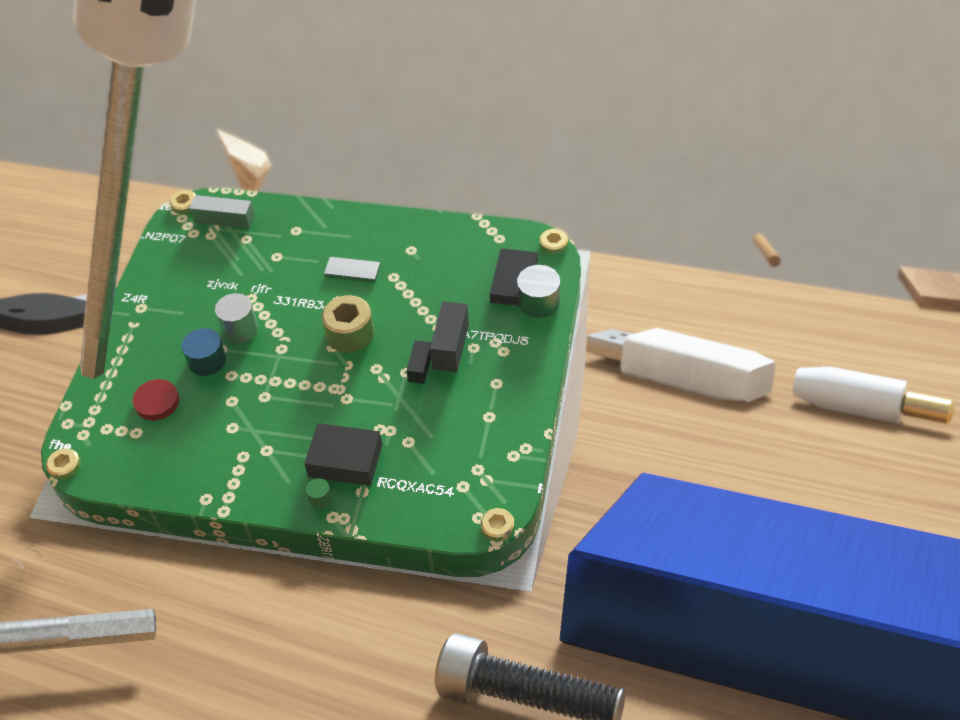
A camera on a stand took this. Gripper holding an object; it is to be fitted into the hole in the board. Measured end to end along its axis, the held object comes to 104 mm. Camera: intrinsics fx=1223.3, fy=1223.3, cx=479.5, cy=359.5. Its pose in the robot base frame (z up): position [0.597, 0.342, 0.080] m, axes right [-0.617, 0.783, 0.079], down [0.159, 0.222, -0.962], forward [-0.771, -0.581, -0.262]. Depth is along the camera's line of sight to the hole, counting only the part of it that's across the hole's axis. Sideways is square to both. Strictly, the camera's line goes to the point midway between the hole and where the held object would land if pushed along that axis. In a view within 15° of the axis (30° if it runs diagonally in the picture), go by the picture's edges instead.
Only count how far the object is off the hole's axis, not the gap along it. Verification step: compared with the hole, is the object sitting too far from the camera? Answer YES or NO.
NO
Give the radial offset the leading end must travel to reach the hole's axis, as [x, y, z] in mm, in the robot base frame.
[-31.6, 19.7, 14.1]
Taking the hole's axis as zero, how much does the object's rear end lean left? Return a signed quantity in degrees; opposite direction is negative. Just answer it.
-19
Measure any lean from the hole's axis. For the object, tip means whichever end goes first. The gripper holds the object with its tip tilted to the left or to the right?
The tip is tilted to the left.
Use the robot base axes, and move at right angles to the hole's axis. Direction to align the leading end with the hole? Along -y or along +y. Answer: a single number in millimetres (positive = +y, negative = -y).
+19.7
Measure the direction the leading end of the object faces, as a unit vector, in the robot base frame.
[-0.28, -0.53, -0.80]
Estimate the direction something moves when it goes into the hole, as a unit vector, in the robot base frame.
[-0.54, -0.29, -0.79]
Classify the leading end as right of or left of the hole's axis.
Left
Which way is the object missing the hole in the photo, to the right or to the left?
It's missing it to the left.
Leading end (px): (91, 370)
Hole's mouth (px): (345, 312)
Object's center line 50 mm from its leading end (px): (121, 120)
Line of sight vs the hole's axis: 41 deg
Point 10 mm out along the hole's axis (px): (337, 271)
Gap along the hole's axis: 8.1 mm
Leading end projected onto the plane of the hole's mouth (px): (106, 401)
